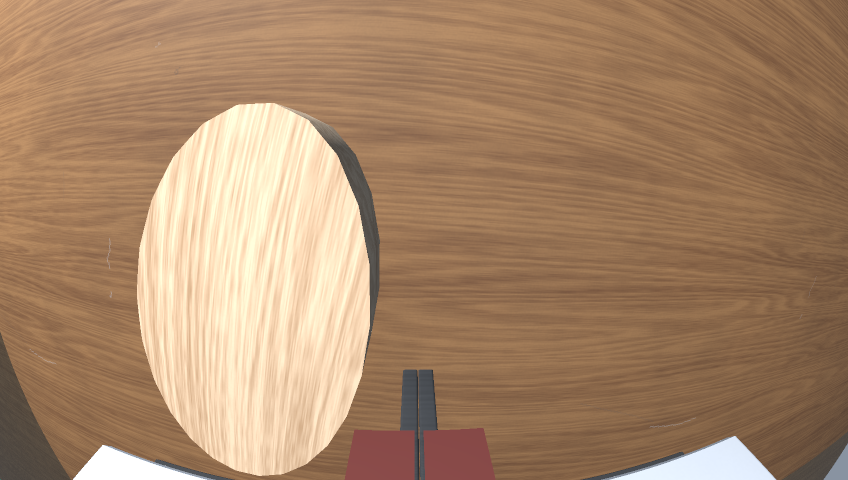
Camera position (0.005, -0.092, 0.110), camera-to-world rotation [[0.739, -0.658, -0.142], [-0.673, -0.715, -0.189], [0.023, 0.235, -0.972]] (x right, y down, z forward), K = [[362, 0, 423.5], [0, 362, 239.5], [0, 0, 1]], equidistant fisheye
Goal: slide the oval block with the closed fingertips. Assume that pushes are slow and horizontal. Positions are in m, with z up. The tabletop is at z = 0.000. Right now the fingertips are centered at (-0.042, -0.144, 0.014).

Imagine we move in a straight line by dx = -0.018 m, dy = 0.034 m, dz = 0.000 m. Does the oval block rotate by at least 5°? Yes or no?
No

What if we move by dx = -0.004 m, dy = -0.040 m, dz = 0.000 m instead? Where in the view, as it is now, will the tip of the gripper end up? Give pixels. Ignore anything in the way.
(482, 445)

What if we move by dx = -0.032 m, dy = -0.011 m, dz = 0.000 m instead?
(374, 444)
